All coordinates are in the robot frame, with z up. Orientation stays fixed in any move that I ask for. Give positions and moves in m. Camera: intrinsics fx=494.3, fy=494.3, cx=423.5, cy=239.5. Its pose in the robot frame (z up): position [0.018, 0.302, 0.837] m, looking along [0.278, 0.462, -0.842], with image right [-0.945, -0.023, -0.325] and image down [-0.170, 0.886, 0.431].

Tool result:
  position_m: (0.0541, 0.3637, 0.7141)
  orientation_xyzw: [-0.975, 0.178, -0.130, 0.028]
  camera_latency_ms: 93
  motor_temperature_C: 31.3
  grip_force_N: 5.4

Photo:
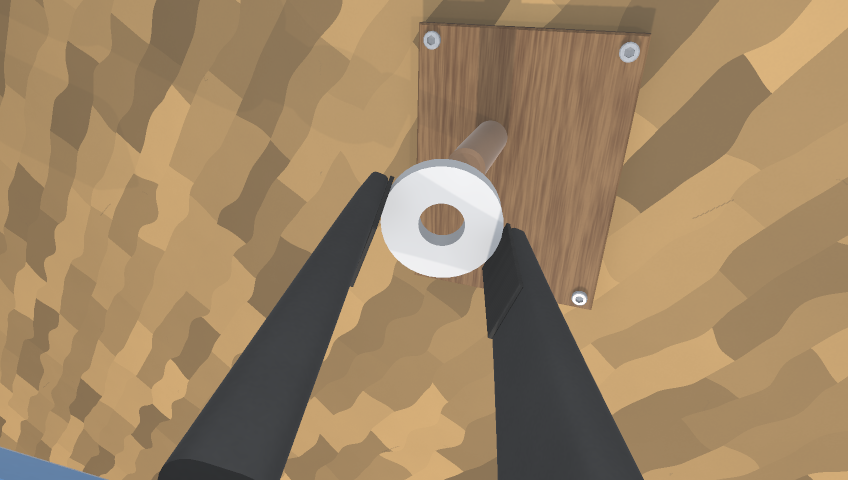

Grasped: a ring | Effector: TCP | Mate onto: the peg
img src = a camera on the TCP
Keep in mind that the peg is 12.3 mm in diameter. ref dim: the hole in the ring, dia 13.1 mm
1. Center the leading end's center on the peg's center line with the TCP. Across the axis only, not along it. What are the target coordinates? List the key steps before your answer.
Now at (0.0541, 0.3637, 0.7141)
Move by (-0.0024, -0.0099, 0.0000)
x: 0.0541 - 0.0024 = 0.0517
y: 0.3637 - 0.0099 = 0.3538
z: 0.7141 + 0.0000 = 0.7141
Final answer: (0.0517, 0.3538, 0.7141)

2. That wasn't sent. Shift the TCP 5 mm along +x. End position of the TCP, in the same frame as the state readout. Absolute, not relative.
(0.0591, 0.3637, 0.7141)
